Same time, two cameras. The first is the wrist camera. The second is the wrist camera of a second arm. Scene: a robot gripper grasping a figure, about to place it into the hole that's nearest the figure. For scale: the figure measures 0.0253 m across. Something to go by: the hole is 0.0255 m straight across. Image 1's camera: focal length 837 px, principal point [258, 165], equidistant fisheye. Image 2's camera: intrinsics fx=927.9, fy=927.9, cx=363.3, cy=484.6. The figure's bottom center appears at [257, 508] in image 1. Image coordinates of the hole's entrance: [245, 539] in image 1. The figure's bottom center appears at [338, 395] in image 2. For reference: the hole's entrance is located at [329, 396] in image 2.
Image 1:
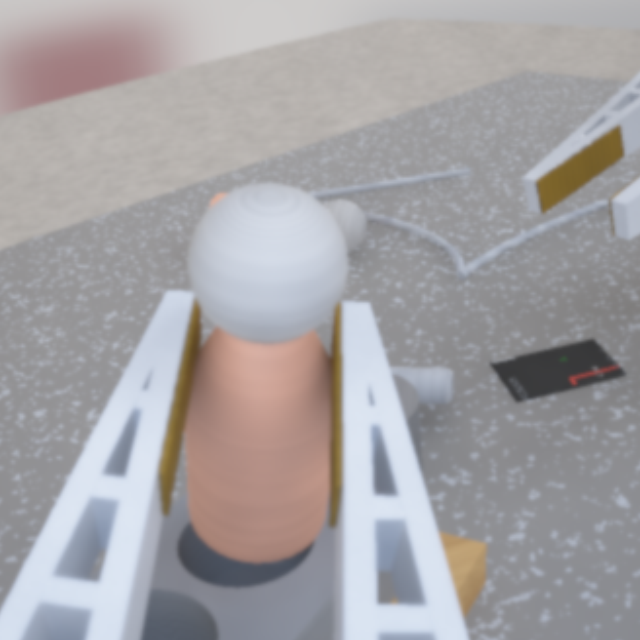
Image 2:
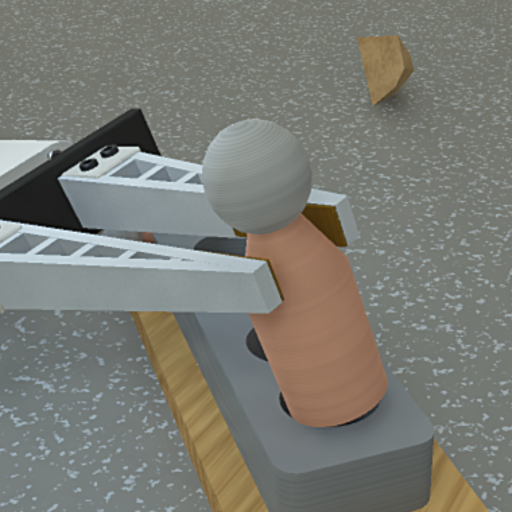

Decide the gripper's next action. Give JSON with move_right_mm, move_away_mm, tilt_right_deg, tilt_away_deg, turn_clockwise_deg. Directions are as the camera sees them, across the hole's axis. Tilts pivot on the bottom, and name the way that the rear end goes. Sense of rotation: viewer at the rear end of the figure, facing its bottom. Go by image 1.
{"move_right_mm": -3.2, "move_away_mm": -4.2, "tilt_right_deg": -7, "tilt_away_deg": 15, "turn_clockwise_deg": 0}
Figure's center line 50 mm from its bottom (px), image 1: [266, 301]
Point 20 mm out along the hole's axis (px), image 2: [328, 327]
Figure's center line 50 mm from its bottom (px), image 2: [268, 208]
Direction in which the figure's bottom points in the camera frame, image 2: [0.28, 0.73, 0.62]
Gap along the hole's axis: 3.6 mm
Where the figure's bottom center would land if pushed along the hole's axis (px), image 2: [338, 407]
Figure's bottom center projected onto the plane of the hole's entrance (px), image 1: [260, 522]
